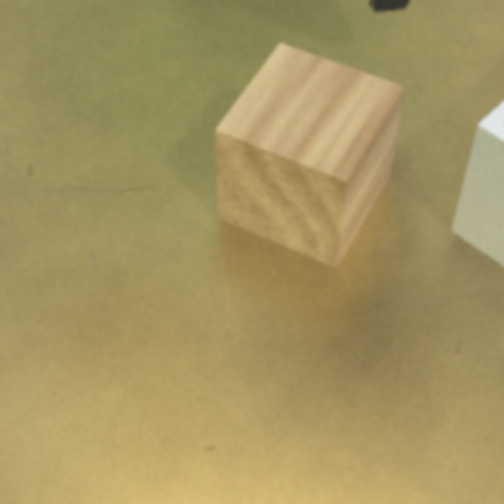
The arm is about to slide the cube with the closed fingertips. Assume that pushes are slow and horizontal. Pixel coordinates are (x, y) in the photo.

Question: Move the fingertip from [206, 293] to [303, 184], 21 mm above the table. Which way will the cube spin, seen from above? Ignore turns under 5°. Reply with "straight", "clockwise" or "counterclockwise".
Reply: counterclockwise
